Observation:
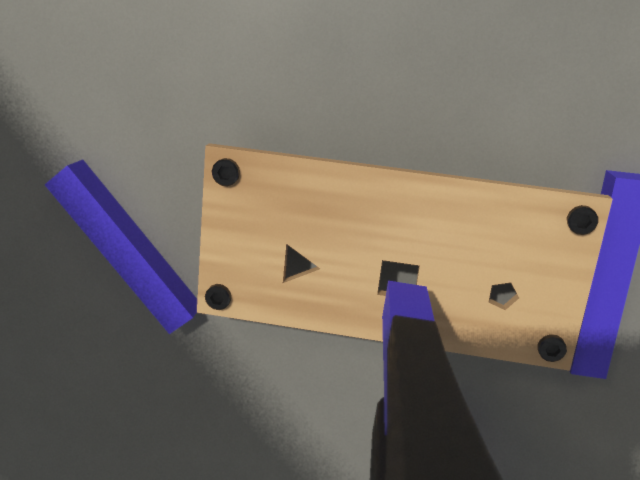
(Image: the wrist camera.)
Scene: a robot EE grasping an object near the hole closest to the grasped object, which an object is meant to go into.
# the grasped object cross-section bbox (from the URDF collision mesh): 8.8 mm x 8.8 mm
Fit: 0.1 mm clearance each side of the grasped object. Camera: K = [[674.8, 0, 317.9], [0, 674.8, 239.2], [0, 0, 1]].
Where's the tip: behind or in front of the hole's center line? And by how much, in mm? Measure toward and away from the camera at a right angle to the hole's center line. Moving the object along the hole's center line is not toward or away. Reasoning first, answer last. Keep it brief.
Tip at (404, 301), hole at (398, 280)
Gap along the axis ≈ 8.5 mm
Pushed straight in, it lands at (404, 287)
Its miss has a component of 7.2 px away from the viewer
Scale that way ≈ 3.9 px/mm
Offset = 7.2 / 3.9 = 1.8 mm
Answer: behind, 1.8 mm

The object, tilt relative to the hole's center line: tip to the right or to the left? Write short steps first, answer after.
Tip at (404, 301)
10 mm back along its center line: (406, 317)
If it were straight, that would be at (403, 319)
The difference has a component of 2.5 px to the right
At about 4.71 px/mm, that's 2.5 / 4.71 = 0.5 mm
Its back end leans asin(0.5 / 10) = 3° that way, so its tip points to the left
Answer: left

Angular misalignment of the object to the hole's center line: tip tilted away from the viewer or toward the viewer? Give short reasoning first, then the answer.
Tip at (404, 301)
10 mm back along its center line: (406, 317)
If it were straight, that would be at (403, 319)
The difference has a component of 2.3 px toward the viewer
At about 4.29 px/mm, that's 2.3 / 4.29 = 0.5 mm
Its back end leans asin(0.5 / 10) = 3° that way, so its tip points away from the viewer
Answer: away

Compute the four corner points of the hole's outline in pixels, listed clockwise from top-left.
(382, 260), (419, 265), (414, 300), (377, 294)

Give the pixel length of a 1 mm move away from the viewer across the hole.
3.9

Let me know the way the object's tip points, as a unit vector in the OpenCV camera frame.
[0.08, -0.25, 0.96]
